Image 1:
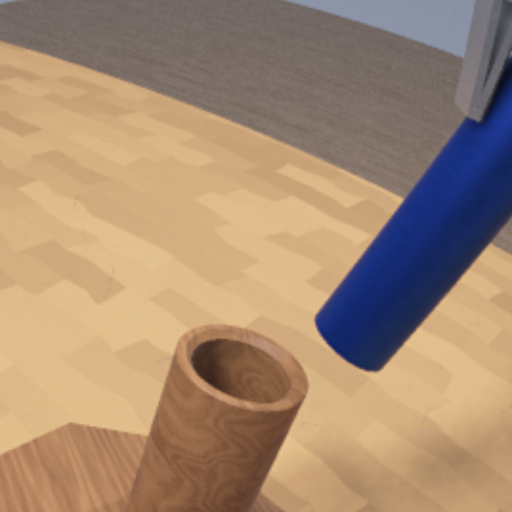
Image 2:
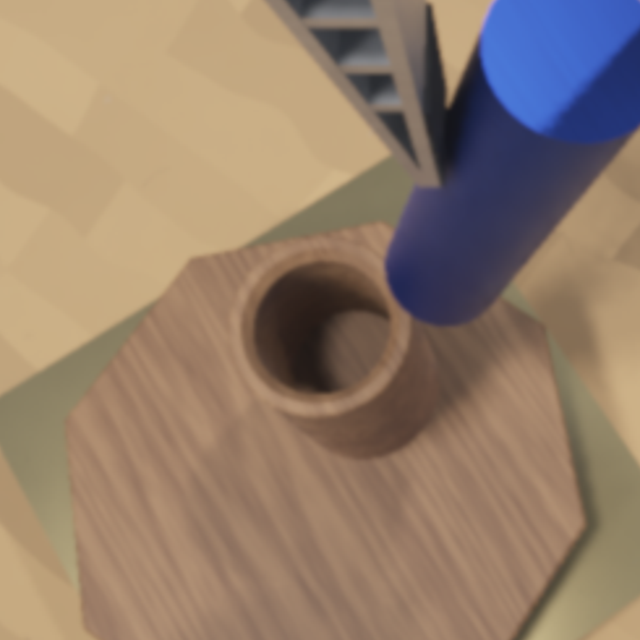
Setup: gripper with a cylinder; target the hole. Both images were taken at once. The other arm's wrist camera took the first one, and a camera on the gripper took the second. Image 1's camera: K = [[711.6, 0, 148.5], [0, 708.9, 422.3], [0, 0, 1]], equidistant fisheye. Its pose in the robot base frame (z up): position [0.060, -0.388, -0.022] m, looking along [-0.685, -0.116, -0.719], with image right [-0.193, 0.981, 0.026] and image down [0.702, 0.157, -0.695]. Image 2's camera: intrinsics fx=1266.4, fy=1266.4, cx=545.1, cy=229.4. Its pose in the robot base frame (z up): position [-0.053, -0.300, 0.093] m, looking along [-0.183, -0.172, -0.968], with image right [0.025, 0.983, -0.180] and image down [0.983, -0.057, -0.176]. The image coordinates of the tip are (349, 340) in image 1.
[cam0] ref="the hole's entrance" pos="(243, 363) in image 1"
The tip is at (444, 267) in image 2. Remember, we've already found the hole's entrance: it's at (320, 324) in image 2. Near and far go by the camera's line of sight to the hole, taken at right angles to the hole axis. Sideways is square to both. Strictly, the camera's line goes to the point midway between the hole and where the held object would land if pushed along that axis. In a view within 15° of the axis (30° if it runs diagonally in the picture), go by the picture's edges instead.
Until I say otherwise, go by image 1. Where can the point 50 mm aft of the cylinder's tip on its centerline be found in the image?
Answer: (467, 195)
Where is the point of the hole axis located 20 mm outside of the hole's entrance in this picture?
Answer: (268, 300)
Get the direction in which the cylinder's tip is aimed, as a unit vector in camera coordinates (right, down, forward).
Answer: [-0.44, 0.64, 0.63]
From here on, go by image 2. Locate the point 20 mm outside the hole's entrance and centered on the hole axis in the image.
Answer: (301, 299)
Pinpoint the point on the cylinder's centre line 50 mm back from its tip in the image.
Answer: (497, 182)
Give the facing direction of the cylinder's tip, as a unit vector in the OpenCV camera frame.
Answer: [-0.23, 0.29, 0.93]
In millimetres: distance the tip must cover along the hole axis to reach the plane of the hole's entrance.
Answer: 12.0 mm
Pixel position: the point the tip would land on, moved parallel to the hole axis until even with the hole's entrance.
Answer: (449, 284)
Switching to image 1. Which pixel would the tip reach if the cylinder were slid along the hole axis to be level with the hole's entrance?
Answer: (333, 375)
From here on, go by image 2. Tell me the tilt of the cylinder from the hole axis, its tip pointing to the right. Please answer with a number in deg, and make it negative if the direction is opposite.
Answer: -12
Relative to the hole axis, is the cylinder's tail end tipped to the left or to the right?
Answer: right
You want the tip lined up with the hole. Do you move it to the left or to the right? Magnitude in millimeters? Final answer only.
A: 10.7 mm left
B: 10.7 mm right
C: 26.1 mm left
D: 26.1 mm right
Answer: C
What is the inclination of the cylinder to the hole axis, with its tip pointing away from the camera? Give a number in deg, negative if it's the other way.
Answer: 6
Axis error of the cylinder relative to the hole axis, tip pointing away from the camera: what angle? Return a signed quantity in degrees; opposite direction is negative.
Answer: 6
